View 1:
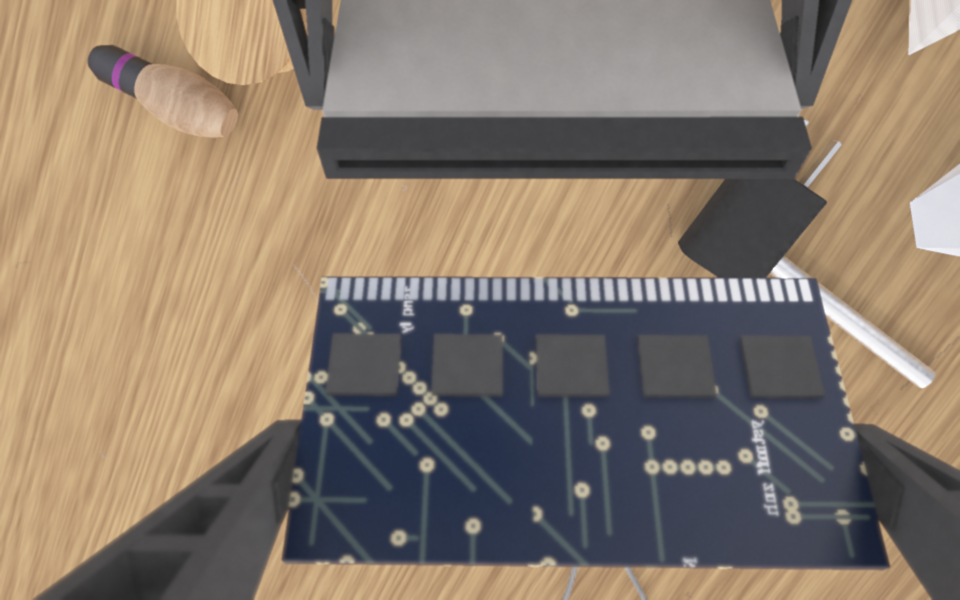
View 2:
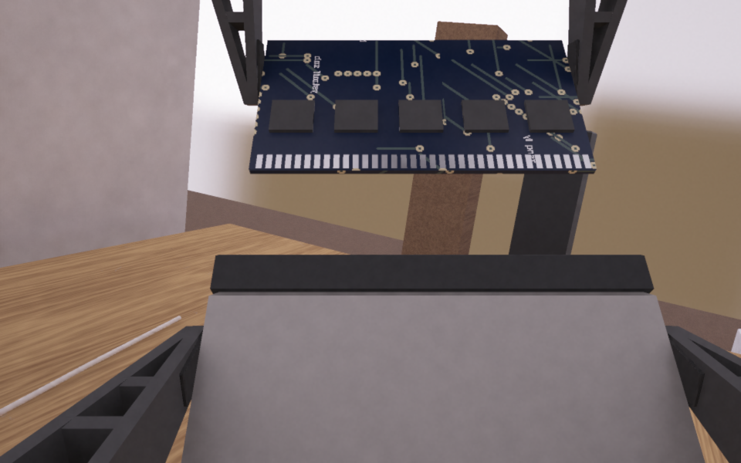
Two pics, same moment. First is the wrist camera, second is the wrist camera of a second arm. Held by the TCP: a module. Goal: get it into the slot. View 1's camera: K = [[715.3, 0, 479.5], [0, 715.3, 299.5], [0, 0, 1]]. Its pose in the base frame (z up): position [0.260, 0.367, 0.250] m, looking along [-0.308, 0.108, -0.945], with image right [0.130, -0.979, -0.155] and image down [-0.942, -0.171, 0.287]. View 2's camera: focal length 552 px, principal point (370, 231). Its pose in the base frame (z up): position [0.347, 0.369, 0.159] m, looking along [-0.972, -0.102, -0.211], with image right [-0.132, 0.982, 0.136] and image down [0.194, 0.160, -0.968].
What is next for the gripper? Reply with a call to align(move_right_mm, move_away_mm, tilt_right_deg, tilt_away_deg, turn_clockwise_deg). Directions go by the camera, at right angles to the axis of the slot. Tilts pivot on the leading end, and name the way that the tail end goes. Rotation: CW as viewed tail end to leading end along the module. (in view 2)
align(0.0, 0.0, 0, 0, 0)

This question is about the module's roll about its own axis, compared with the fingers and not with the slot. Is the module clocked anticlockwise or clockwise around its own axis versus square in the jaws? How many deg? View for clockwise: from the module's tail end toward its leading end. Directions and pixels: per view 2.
0 degrees
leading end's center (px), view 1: (566, 279)
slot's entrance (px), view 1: (560, 165)
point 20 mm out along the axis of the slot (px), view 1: (566, 271)
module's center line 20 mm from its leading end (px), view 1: (574, 408)
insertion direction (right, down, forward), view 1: [0.01, -0.87, 0.49]
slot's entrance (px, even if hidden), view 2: (428, 263)
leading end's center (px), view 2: (422, 172)
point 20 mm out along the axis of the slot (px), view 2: (422, 177)
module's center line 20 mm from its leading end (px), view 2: (418, 101)
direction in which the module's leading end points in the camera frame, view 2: [0.00, 0.85, -0.52]
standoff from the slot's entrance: 21.3 mm
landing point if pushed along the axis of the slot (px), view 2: (428, 263)
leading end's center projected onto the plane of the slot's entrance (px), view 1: (560, 165)
